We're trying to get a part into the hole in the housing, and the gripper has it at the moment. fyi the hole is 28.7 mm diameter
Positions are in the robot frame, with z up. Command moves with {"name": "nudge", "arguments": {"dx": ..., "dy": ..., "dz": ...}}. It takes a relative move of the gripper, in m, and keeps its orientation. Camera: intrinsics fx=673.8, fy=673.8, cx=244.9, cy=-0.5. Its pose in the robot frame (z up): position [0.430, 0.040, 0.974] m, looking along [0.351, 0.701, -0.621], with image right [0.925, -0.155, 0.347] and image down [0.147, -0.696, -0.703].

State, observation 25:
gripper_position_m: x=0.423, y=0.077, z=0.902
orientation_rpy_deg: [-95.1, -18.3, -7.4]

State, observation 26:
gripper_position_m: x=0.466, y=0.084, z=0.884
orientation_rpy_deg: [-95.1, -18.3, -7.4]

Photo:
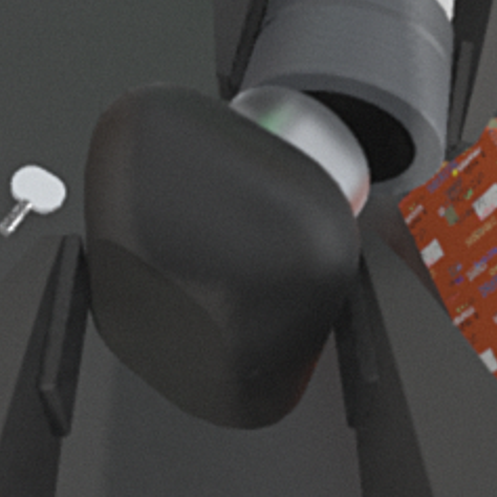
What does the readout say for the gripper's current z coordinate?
0.884 m
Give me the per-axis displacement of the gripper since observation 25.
x=0.043, y=0.007, z=-0.018
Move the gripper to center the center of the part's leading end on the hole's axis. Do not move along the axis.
{"name": "nudge", "arguments": {"dx": 0.006, "dy": -0.002, "dz": 0.000}}
